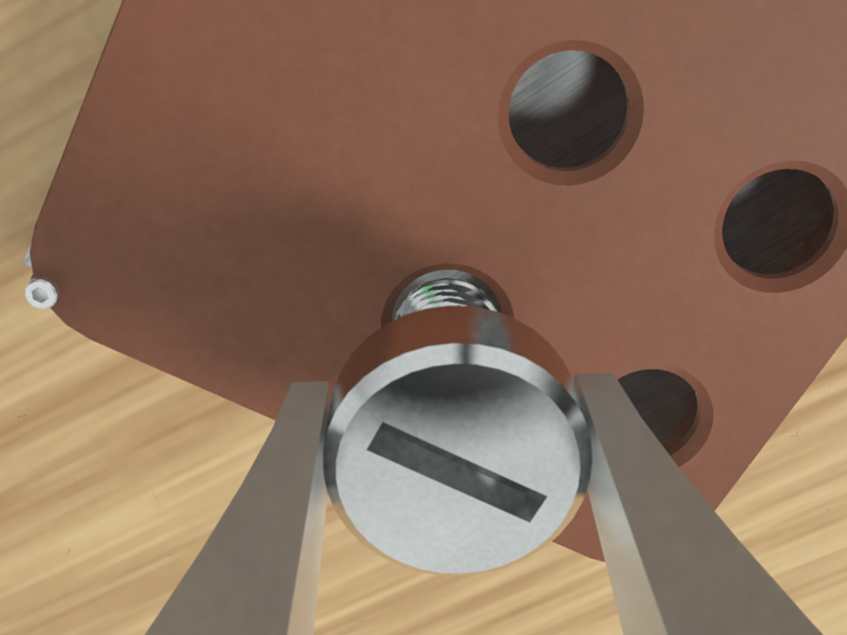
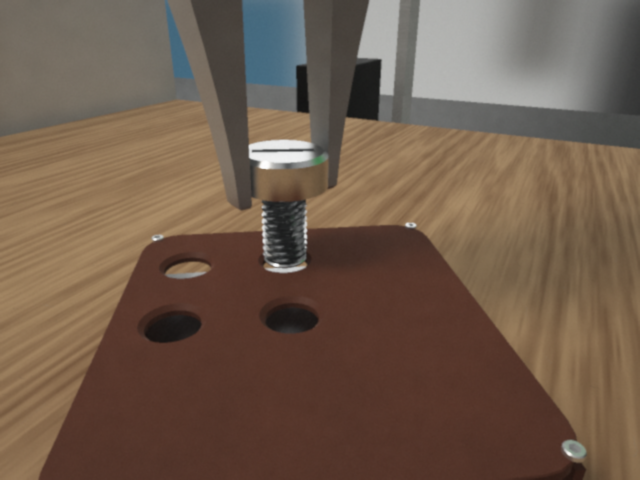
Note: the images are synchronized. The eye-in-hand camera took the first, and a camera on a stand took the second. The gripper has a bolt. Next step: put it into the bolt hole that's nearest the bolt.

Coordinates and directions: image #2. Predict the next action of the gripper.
It's lined up and straight, so push it straight in.
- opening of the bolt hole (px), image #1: (447, 326)
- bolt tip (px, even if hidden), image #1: (447, 326)
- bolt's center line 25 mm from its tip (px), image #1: (451, 388)
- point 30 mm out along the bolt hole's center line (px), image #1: (454, 403)
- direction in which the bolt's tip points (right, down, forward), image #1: [0.00, -0.40, 0.92]
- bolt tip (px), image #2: (285, 258)
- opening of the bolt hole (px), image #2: (284, 259)
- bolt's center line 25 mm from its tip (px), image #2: (284, 208)
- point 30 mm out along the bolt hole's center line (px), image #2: (283, 198)
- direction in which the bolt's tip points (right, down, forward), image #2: [-0.02, 0.90, 0.44]
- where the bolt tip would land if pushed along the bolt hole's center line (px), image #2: (285, 259)
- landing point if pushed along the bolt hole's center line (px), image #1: (447, 325)
